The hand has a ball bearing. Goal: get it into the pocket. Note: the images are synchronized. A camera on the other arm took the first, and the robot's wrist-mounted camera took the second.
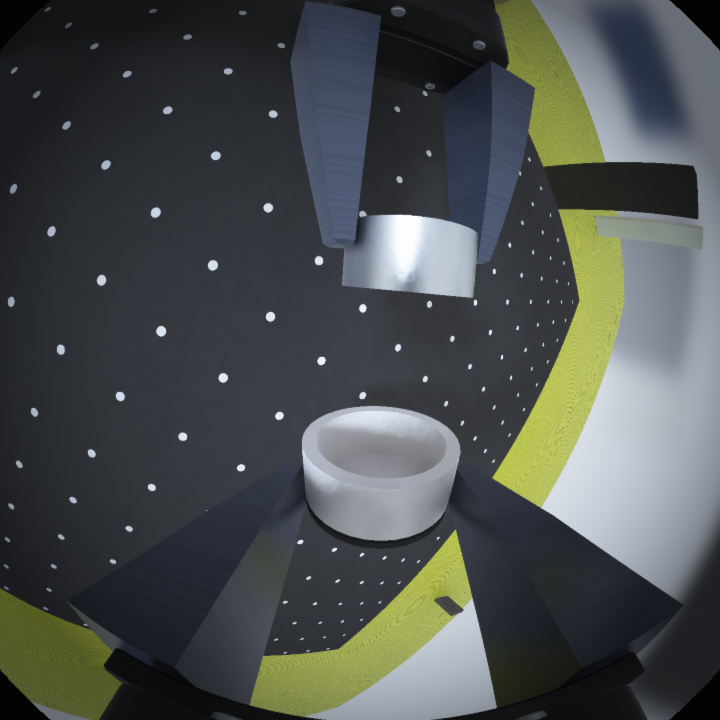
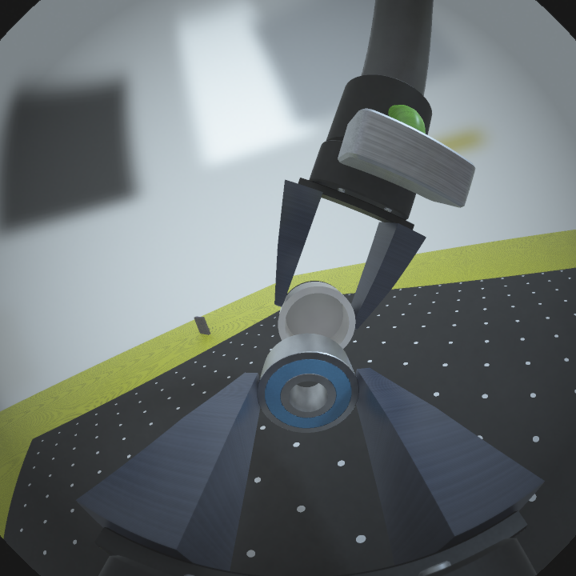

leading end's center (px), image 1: (407, 289)
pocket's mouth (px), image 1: (381, 438)
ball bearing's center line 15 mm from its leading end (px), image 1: (410, 247)
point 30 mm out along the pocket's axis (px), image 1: (387, 356)
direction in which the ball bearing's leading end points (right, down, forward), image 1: [-0.06, 0.96, 0.27]
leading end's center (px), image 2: (307, 373)
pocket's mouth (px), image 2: (317, 325)
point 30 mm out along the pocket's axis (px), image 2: (322, 341)
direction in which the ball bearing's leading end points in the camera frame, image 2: [0.04, -0.16, 0.99]
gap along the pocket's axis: 51.3 mm
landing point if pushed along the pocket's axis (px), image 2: (303, 337)
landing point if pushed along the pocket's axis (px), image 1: (397, 423)

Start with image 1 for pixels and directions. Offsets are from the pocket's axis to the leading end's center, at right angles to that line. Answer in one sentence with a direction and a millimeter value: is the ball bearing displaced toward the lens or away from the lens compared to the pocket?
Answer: It is displaced 12.7 mm away from the lens.

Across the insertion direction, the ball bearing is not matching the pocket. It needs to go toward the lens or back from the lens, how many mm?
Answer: Toward the lens, 12.7 mm.

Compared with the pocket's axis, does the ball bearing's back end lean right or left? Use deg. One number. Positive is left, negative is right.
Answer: -1

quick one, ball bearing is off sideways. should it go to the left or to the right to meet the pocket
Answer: to the left

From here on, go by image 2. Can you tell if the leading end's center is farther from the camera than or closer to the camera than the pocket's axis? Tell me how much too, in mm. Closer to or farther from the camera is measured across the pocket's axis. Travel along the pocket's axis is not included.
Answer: 7.4 mm farther
